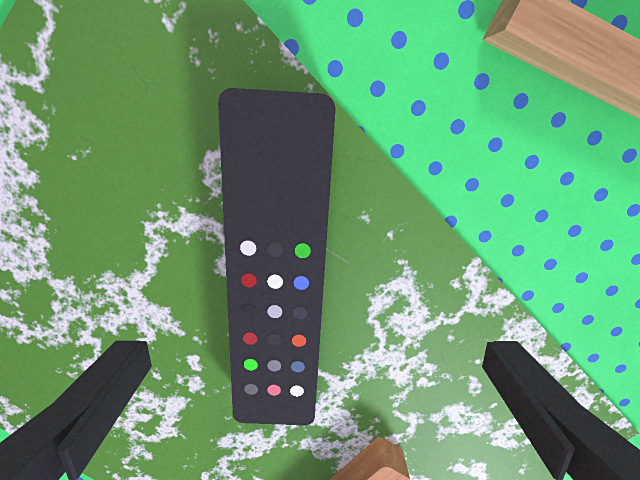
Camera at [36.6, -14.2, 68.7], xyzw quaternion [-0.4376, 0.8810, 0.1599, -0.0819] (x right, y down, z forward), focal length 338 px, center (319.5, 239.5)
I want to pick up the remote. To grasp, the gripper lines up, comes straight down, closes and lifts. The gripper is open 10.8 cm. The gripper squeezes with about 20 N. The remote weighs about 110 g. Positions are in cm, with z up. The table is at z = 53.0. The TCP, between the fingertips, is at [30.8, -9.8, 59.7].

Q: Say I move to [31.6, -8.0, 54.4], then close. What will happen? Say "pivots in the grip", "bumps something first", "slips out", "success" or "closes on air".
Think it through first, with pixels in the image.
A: Open fingertips: [164, 286] and [392, 286]
Their height above the table: 1.4 cm
Way in: clear.
The fingers overlap it by 0.4 cm from their tips.
Width at the pads: 4.4 cm
Once gripped, the pads press on it head-on.
Weight: about 110 g
Center of mass: [277, 280], 0.2 cm horizontally from the middle of where it's gripped
The pads can hold that.
Answer: success
